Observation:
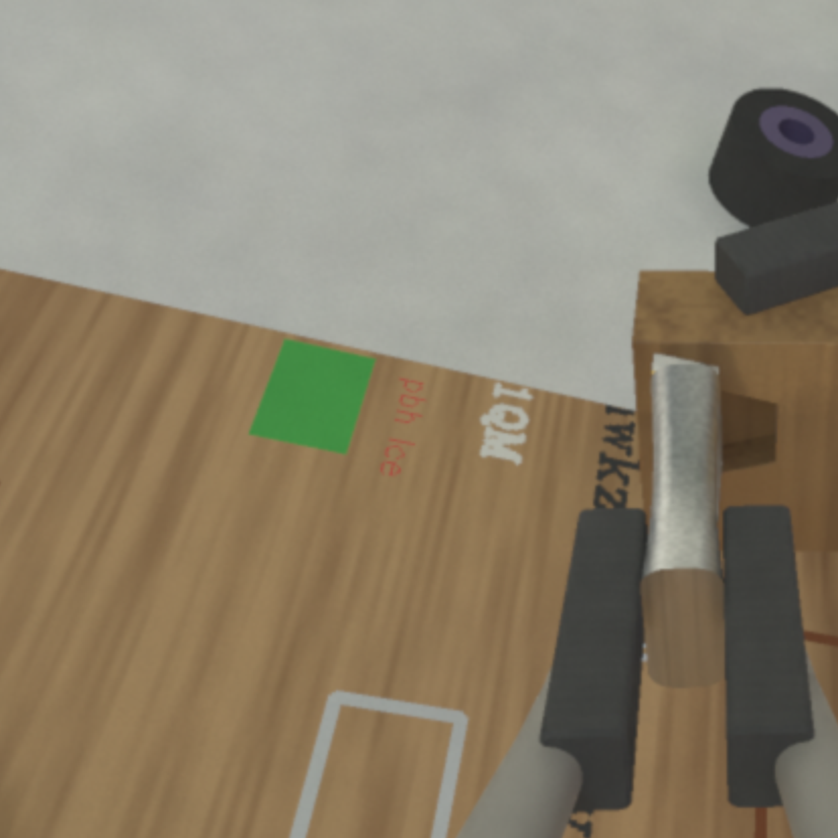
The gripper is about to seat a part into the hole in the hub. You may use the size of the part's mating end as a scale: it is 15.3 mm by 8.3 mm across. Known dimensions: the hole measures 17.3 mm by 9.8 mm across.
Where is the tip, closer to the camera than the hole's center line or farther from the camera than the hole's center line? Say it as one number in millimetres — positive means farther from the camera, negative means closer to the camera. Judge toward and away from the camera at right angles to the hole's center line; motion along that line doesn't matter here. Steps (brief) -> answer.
Tip at (687,395), hole at (742,434)
Gap along the axis ≈ 3.5 mm
Pushed straight in, it lands at (688,378)
Its miss has a component of 54.2 px closer to the camera
Scale that way ≈ 5.29 px/mm
Offset = 54.2 / 5.29 = 10.2 mm
Answer: -10.2

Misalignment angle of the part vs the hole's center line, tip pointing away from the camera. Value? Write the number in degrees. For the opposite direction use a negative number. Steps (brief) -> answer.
If it were straight, the part would be seen about 42° from end-on
It's seen about 40° from end-on
Its tail end leans 42 - 40 = 2° closer to the camera, so its tip points farther from the camera
Answer: +2

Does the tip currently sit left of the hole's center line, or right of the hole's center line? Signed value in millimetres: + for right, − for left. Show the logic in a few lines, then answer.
Tip at (687,395), hole at (742,434)
Gap along the axis ≈ 3.5 mm
Pushed straight in, it lands at (688,378)
Its miss has a component of 55.1 px left
Scale that way ≈ 7.2 px/mm
Offset = 55.1 / 7.2 = 7.7 mm
Answer: -7.7

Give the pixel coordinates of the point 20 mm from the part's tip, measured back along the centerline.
(686,502)

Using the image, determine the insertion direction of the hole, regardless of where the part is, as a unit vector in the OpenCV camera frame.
[0.02, -0.67, 0.74]

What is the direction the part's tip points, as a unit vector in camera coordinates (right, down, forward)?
[-0.01, -0.65, 0.76]

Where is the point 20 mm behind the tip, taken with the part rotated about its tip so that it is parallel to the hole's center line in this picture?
(682,506)
